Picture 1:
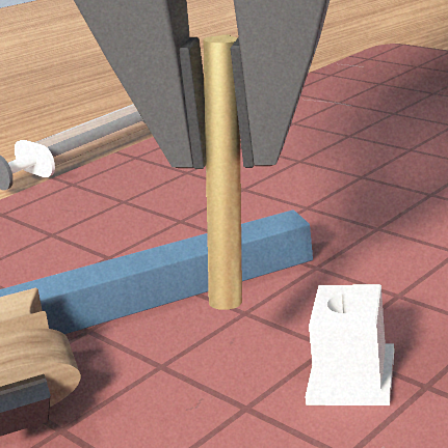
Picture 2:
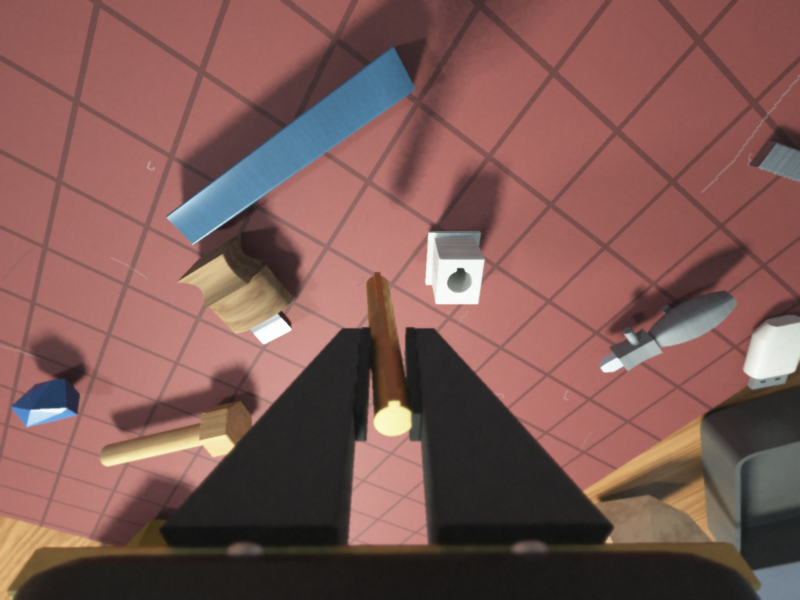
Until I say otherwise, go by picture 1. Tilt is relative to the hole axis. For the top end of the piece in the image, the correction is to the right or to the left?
left

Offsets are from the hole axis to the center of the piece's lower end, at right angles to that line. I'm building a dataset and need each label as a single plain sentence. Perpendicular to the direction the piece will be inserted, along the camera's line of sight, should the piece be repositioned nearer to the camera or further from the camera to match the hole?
It should be repositioned nearer to the camera.

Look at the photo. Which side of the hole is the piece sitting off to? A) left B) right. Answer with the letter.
A

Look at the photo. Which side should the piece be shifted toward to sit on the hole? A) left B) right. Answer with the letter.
B

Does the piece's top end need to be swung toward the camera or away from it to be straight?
The top end needs to be swung toward the camera.

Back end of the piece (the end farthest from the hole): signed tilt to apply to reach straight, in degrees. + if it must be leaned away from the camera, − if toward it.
-3°

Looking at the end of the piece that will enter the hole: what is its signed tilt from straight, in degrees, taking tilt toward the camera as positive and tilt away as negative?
3°
